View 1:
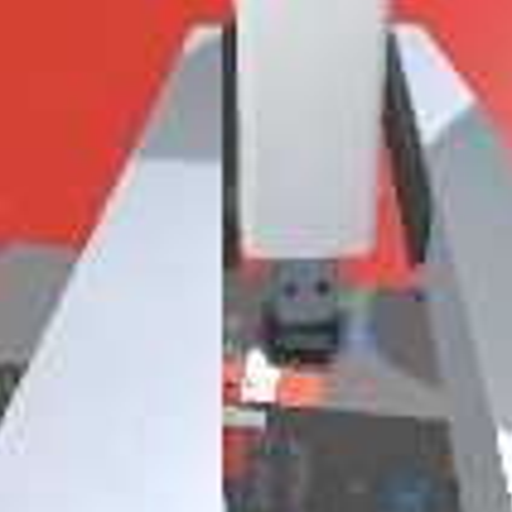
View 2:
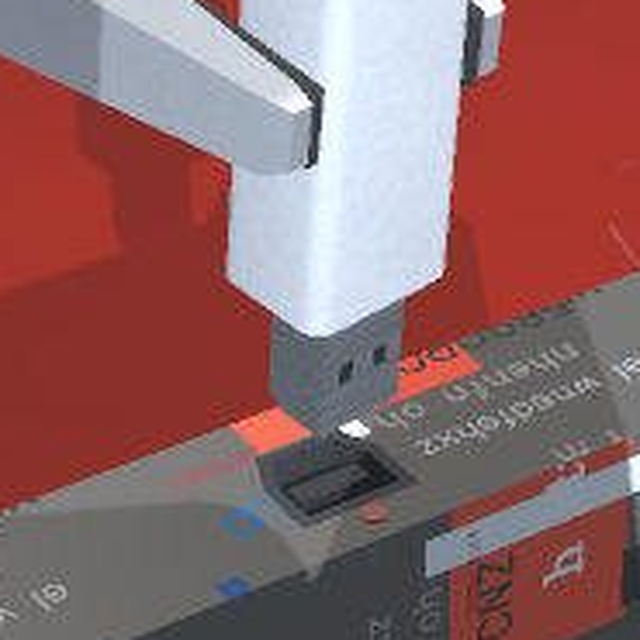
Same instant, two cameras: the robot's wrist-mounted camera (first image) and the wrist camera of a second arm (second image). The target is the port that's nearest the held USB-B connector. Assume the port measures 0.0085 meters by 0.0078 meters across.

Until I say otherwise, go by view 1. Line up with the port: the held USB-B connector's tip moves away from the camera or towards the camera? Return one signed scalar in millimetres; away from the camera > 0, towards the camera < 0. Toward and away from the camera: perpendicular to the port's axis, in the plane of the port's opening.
0.2
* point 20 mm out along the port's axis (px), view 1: (306, 228)
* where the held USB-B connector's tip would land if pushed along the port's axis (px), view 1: (302, 337)
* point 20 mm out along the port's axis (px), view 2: (326, 264)
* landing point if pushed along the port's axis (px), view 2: (327, 473)
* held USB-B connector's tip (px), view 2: (326, 397)
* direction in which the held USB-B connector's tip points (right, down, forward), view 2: [-0.13, 0.83, 0.55]
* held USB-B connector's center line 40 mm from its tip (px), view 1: (309, 13)
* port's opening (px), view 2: (328, 474)
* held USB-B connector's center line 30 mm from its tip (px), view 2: (348, 85)
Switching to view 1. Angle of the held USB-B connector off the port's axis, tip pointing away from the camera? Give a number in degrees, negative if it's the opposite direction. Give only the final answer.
-5
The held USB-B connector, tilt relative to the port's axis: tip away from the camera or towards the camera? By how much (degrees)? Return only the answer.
towards, 5 degrees
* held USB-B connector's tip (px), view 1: (304, 300)
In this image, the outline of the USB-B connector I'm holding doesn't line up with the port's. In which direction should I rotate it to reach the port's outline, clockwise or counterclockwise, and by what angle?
Clockwise, 10°.
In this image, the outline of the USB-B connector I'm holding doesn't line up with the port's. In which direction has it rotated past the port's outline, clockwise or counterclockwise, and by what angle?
Counterclockwise, 10°.
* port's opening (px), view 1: (302, 336)
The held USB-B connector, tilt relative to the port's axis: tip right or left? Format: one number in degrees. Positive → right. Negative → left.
0
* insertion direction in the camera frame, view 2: [-0.06, 0.87, 0.50]
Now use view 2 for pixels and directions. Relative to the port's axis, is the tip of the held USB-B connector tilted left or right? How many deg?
left, 4 degrees
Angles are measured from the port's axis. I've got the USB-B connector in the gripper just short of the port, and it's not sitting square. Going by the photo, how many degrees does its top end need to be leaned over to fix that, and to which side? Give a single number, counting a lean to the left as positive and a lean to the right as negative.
4°
